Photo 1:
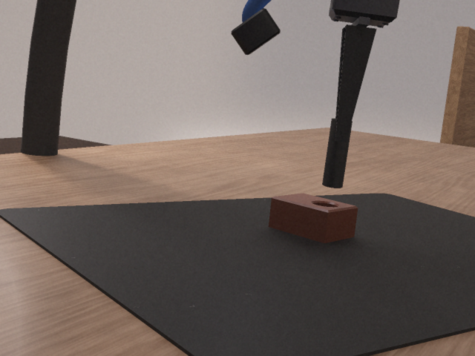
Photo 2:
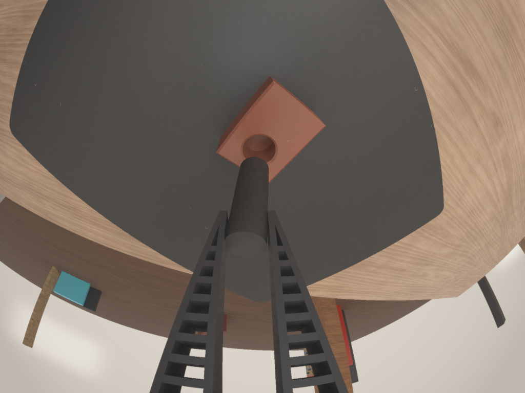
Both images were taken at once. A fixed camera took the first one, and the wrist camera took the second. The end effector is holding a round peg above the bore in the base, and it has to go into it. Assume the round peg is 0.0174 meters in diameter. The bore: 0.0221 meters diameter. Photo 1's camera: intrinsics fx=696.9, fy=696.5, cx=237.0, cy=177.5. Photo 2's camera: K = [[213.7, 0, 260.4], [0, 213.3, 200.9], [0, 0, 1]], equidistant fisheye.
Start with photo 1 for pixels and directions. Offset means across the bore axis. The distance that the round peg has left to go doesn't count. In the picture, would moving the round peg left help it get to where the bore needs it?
Yes
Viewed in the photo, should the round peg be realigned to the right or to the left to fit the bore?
Left
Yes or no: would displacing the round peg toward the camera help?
No
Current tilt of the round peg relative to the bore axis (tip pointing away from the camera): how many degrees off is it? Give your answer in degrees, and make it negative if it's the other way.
4
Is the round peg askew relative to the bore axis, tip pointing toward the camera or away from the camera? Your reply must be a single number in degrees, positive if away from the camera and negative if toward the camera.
4
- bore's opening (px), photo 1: [325, 203]
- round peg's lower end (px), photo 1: [332, 185]
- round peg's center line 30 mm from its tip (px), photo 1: [337, 151]
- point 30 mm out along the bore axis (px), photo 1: [329, 169]
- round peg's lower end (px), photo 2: [254, 169]
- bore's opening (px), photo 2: [259, 151]
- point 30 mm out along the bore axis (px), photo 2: [260, 176]
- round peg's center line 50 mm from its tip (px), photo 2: [246, 233]
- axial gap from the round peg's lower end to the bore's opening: 16.9 mm
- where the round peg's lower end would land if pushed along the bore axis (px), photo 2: [254, 156]
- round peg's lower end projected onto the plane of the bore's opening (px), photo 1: [329, 205]
